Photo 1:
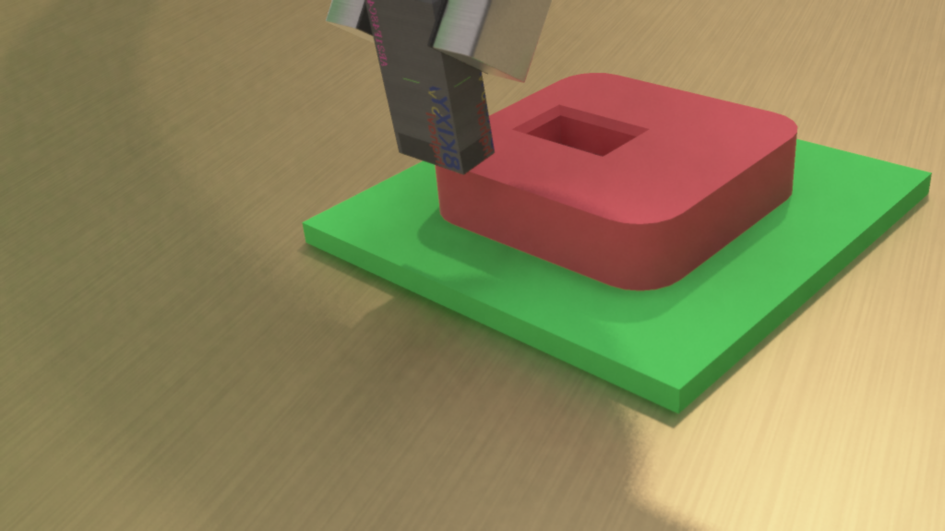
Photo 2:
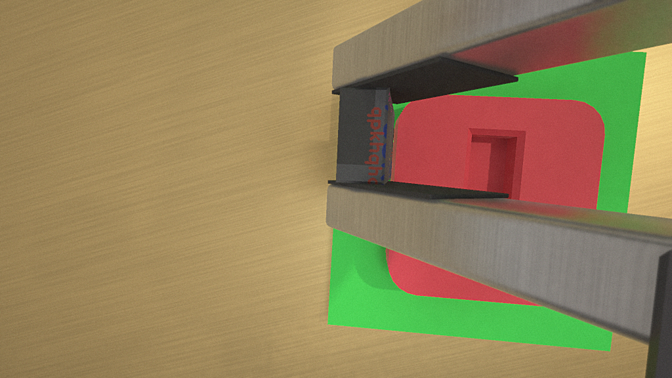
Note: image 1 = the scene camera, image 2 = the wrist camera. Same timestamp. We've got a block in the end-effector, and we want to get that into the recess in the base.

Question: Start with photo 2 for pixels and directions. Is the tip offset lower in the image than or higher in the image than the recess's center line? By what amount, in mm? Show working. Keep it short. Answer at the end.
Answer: Tip at [376, 145], recess at [493, 172]
Gap along the axis ≈ 7.6 mm
Pushed straight in, it lands at [376, 147]
Its miss has a component of 25.3 px up in the image
Scale that way ≈ 2.79 px/mm
Offset = 25.3 / 2.79 = 9.1 mm
Answer: Higher, 9.1 mm
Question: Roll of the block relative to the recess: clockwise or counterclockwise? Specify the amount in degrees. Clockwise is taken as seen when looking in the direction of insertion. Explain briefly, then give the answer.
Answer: Across its tip, its midline runs from [375, 175] to [378, 116]
Matched to the recess, that would run from [374, 175] to [378, 116]
So it's rolled about 1° counterclockwise
Answer: Counterclockwise, 1 degree
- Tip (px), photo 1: [446, 154]
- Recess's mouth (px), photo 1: [579, 129]
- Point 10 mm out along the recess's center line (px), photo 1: [578, 93]
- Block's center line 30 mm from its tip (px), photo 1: [424, 38]
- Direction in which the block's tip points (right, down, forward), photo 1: [0.15, 0.80, 0.58]
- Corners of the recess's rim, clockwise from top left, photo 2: [473, 133], [519, 136], [512, 210], [467, 207]
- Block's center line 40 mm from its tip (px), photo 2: [362, 136]
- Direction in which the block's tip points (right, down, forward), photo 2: [0.19, -0.07, 0.98]
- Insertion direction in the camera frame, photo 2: [0.08, -0.07, 0.99]
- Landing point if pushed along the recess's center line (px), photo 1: [449, 183]
